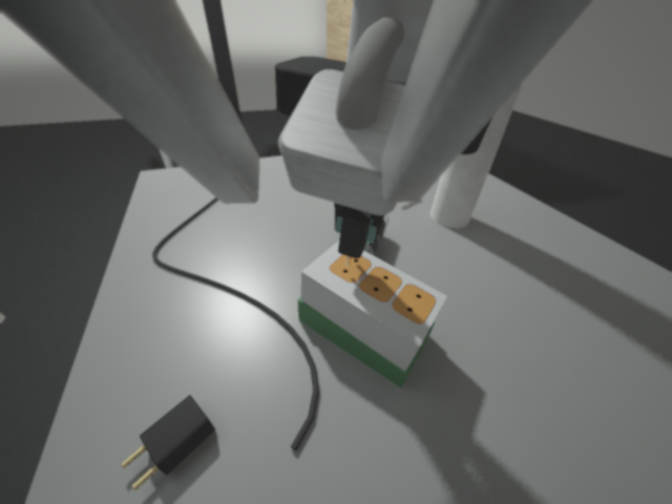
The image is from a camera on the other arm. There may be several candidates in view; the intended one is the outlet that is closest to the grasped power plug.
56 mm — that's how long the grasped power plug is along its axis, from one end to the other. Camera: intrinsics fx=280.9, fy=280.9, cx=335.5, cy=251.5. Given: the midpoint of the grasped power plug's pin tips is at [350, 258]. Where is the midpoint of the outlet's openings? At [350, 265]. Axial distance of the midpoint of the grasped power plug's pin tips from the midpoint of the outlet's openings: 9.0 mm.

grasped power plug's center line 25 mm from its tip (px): [354, 239]
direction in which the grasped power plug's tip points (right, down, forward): [-0.10, 0.73, 0.67]
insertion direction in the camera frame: [-0.10, 0.73, 0.67]
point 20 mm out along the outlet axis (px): [353, 250]
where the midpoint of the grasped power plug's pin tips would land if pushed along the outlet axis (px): [349, 265]

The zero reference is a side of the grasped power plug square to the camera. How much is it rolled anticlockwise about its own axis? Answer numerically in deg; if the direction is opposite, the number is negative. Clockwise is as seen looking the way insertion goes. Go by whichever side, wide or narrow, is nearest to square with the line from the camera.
-9

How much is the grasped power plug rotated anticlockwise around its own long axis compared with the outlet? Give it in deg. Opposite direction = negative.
17

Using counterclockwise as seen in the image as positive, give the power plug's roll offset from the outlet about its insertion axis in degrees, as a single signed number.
17

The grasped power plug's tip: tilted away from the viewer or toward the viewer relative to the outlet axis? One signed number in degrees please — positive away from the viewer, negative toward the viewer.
0

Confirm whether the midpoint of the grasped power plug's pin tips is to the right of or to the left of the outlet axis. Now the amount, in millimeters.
2 mm left
